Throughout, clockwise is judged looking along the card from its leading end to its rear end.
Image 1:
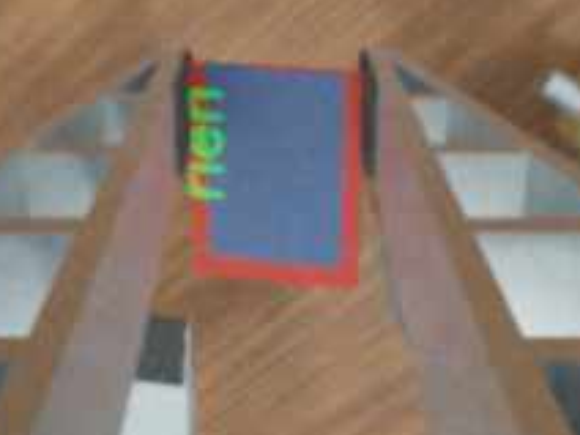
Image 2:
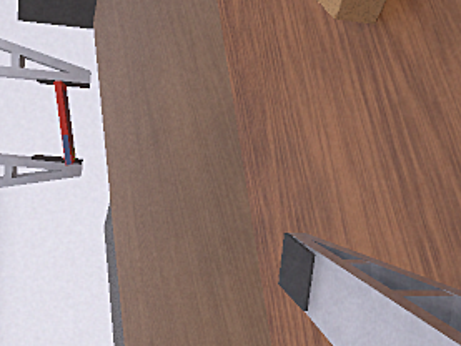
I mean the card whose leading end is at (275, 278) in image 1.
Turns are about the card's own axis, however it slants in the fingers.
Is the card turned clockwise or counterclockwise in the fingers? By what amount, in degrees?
Counterclockwise, 13.0°
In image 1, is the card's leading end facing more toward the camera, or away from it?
Away
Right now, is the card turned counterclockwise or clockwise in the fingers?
Counterclockwise
